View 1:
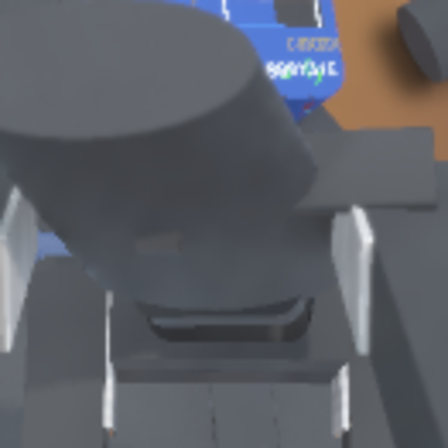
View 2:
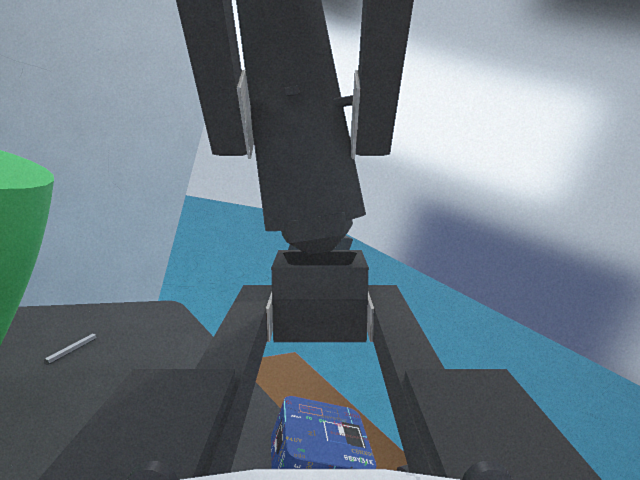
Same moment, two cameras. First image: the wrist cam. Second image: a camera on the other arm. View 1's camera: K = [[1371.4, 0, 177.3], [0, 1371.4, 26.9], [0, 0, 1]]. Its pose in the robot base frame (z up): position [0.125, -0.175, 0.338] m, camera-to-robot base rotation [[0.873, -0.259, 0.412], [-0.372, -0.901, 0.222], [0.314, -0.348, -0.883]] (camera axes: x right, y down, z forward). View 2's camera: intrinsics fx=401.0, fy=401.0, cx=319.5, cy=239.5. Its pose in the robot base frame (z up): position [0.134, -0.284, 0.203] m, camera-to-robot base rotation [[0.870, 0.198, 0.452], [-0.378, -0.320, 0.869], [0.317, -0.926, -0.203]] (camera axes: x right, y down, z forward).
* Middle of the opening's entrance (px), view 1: [228, 273]
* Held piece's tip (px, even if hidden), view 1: [229, 266]
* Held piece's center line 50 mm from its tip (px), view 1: [162, 167]
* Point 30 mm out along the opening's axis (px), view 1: [237, 221]
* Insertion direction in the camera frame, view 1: [0.00, 0.36, 0.93]
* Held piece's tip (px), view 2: [320, 249]
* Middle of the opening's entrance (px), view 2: [320, 258]
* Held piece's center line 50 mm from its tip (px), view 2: [294, 97]
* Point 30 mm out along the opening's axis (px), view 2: [320, 169]
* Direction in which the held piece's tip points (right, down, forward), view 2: [0.16, 0.96, 0.23]
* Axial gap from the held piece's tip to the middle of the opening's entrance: 2.8 mm
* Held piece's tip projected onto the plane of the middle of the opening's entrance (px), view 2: [320, 257]
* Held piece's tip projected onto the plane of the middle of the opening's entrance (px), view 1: [228, 270]
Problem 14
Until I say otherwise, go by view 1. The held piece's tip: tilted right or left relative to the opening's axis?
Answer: Right
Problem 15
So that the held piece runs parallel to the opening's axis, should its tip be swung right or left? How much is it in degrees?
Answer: Left, 9.2 degrees
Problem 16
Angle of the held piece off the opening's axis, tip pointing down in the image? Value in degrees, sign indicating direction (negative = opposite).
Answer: -0.4
